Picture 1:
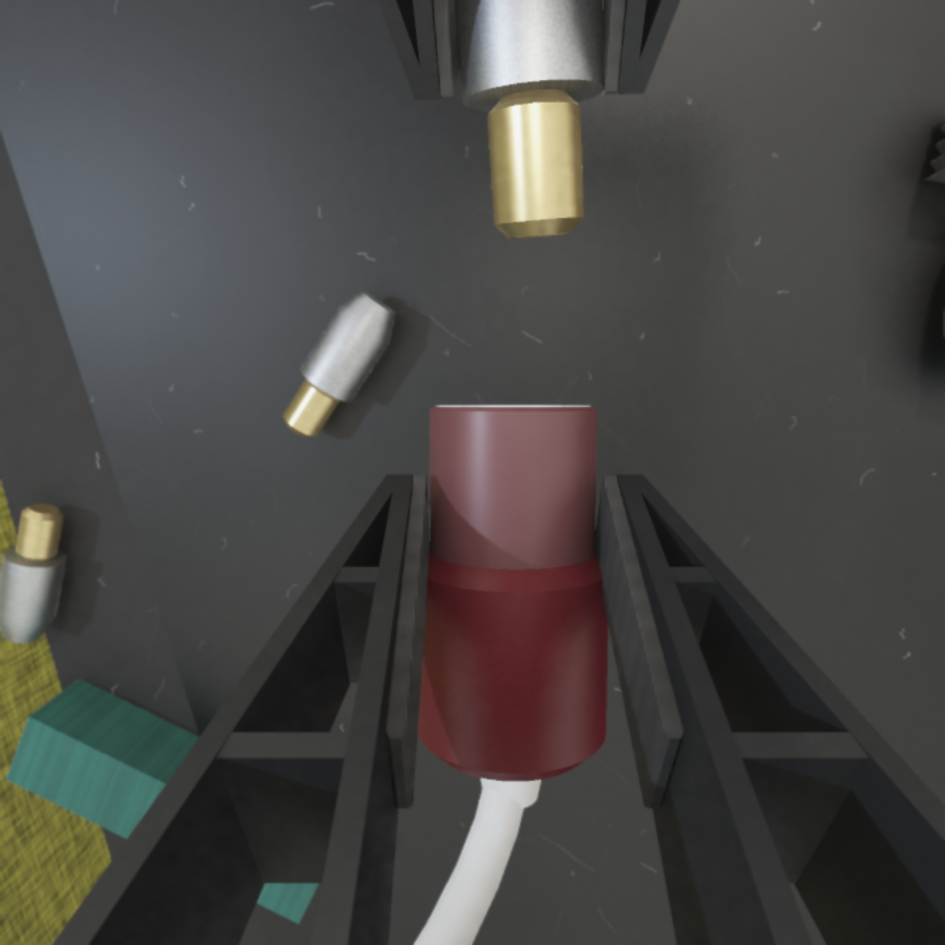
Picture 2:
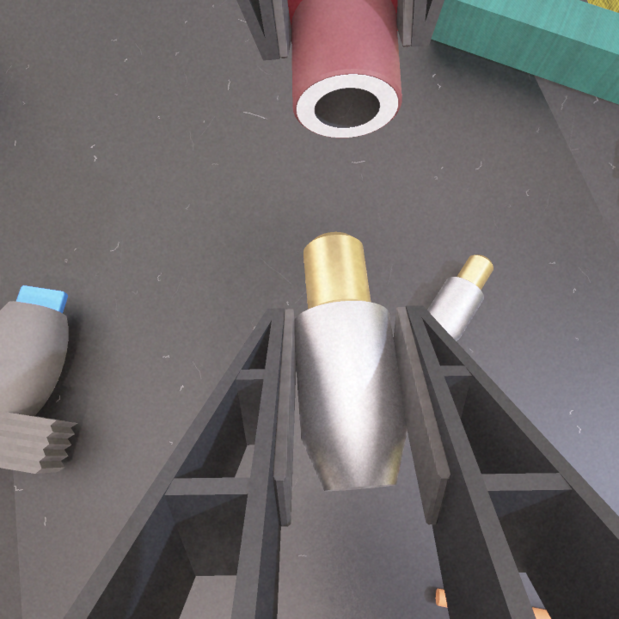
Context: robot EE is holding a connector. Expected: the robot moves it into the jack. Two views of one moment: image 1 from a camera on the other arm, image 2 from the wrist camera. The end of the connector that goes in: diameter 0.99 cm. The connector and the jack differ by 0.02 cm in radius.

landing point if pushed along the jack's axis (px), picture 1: (538, 405)
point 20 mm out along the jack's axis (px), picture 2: (352, 229)
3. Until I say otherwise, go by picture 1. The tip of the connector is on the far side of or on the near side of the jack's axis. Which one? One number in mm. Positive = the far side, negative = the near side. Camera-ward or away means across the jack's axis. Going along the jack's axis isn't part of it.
+8.7
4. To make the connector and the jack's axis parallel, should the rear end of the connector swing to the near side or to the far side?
far side
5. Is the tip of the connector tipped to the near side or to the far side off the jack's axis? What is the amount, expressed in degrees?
11° to the far side
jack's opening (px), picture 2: (346, 109)
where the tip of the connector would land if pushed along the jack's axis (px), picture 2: (328, 140)
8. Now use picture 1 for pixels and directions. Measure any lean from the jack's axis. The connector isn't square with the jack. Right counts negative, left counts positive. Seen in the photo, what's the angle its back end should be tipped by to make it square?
-4°
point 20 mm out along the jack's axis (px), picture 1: (513, 205)
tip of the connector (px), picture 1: (539, 235)
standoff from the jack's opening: 18.9 mm
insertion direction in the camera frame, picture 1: [0.00, 1.00, 0.10]
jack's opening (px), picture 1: (512, 406)
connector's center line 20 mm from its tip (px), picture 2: (345, 357)
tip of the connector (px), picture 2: (332, 243)
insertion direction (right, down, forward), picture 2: [-0.02, -0.98, 0.20]
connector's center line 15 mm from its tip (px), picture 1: (532, 86)
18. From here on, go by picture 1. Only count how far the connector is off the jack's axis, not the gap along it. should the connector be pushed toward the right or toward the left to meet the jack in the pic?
toward the left
